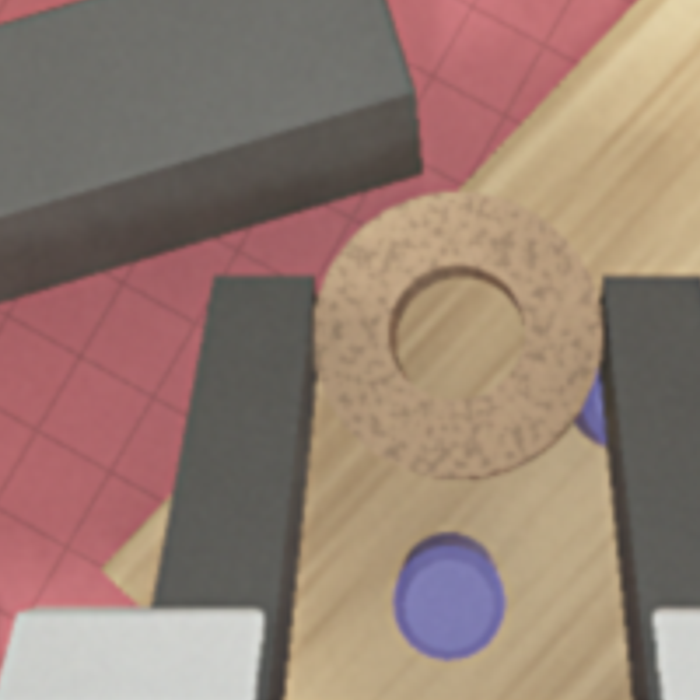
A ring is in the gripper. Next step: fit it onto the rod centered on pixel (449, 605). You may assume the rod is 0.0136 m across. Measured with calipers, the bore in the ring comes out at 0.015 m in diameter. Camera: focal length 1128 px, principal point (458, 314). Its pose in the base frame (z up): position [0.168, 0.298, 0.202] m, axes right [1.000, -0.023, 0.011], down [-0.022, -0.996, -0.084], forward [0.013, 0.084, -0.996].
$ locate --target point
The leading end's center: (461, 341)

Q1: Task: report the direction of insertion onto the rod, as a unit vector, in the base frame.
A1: [0.00, 0.00, -1.00]
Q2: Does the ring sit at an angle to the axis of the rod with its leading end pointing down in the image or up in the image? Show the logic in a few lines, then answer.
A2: Leading end at (461, 341)
10 mm back along its center line: (453, 327)
If it were straight, that would be at (462, 335)
The difference has a component of 9.0 px up in the image
At about 9.4 px/mm, that's 9.0 / 9.4 = 1.0 mm
Its rear end leans asin(1.0 / 10) = 6° that way, so its leading end points down in the image
Answer: down
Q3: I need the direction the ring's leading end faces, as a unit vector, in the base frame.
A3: [0.09, -0.10, -0.99]
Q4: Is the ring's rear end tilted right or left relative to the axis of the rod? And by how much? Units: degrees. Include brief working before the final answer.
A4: Leading end at (461, 341)
10 mm back along its center line: (453, 327)
If it were straight, that would be at (462, 335)
The difference has a component of 8.4 px left
At about 9.42 px/mm, that's 8.4 / 9.42 = 0.9 mm
Its rear end leans asin(0.9 / 10) = 5° that way, so its leading end points right
Answer: left, 5°
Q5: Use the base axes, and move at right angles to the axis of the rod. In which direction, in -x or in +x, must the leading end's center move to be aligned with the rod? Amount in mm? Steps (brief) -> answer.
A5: Move right ≈ -1.3 mm, along [1.00, -0.02, 0.00]
Move down in the image ≈ 31.0 mm, along [-0.02, -1.00, 0.00]
x: -1.3 × 1.0 + 31.0 × -0.02 = -1.9 mm
Answer: -x, 1.9 mm
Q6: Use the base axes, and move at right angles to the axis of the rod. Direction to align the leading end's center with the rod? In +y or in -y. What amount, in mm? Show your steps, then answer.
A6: Move right ≈ -1.3 mm, along [1.00, -0.02, 0.00]
Move down in the image ≈ 31.0 mm, along [-0.02, -1.00, 0.00]
y: -1.3 × -0.02 + 31.0 × -1.0 = -31.0 mm
Answer: -y, 31.0 mm
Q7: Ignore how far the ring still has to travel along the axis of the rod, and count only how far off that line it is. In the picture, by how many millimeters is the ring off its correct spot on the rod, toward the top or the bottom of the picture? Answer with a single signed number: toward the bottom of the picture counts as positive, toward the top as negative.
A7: -31.0 mm
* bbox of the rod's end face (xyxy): [405, 560, 493, 650]
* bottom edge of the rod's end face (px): (449, 650)
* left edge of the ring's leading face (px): (325, 343)
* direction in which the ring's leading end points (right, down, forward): [0.08, 0.18, 0.98]
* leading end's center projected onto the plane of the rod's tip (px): (460, 345)
